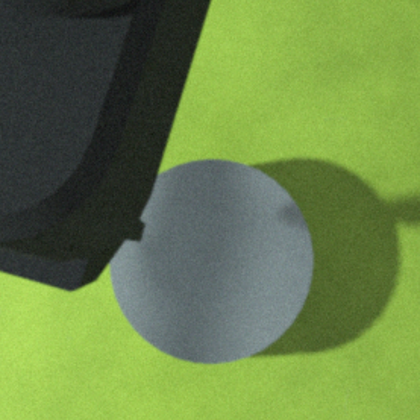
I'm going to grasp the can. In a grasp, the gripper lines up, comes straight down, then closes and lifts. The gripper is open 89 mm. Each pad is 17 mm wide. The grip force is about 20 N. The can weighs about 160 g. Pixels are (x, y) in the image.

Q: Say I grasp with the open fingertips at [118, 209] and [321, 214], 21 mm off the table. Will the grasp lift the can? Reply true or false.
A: true
